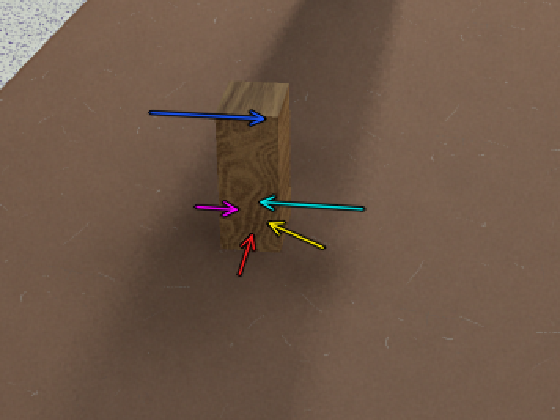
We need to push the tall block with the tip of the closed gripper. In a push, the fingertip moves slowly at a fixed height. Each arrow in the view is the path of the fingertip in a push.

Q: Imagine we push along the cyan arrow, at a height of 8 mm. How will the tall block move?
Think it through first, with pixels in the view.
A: The push goes from (362, 209) to (260, 202).
In the view, it goes mostly left.
The center of mass is at (254, 166). Projected to the push's height, it's at (256, 218).
The push's line passes above the center of mass.
Pushing left, above the center of mass, turns it counterclockwise.
Answer: It slides, and turns counterclockwise by about 45° (seen from above).
